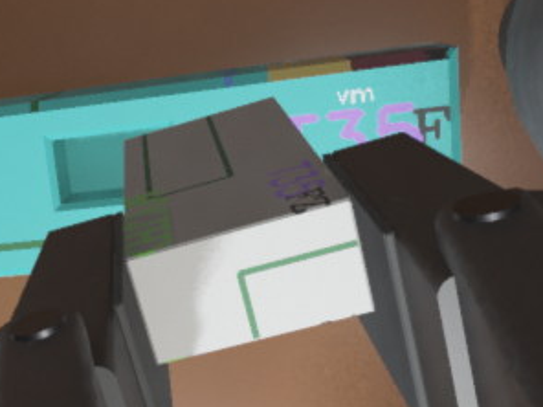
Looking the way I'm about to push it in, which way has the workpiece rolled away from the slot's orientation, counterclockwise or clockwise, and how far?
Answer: Counterclockwise, 9°.
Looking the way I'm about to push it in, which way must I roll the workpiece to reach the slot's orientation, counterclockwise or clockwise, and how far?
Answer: Clockwise, 9°.
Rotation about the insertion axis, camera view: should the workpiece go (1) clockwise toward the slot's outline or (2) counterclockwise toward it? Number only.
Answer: 1
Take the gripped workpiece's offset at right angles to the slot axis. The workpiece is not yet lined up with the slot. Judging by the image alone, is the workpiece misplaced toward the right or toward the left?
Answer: Toward the right
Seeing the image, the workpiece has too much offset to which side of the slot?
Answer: The right
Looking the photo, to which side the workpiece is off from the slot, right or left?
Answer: Right
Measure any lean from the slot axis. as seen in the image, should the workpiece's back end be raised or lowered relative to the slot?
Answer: it should be raised.
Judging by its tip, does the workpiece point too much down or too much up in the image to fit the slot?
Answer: up
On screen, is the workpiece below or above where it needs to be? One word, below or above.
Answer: above
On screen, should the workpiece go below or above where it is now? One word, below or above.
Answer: below
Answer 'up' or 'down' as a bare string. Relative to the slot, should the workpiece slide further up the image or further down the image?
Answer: down
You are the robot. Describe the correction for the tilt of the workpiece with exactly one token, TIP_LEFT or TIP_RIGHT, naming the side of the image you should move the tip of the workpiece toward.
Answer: TIP_RIGHT
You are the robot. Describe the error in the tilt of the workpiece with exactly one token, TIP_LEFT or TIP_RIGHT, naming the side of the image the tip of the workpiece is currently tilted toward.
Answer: TIP_LEFT
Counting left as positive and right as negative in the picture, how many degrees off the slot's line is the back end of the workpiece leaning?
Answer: -8°
